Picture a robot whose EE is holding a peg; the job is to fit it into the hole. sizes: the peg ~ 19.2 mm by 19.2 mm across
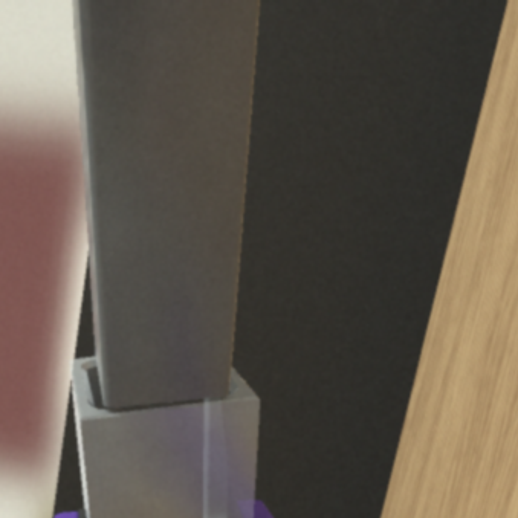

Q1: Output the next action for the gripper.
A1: Swing the peg's back end 6.5° away from the viewer, pivoting on its tip. Shift the peg 4.0 mm away from the viewer. Then push it straight in.
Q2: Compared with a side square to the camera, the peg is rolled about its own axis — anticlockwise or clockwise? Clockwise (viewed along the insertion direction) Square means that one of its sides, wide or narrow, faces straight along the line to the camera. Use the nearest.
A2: Anticlockwise
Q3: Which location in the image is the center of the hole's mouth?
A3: (152, 375)
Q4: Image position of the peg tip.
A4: (157, 373)
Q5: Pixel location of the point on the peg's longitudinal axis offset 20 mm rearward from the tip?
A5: (157, 250)
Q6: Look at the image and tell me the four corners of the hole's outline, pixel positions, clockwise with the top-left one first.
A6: (84, 362), (200, 347), (235, 391), (95, 408)
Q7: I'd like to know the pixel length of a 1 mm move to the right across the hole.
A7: 5.9
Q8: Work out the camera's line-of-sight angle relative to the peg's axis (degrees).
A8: 62.1
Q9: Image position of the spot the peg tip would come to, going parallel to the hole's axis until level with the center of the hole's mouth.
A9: (157, 384)
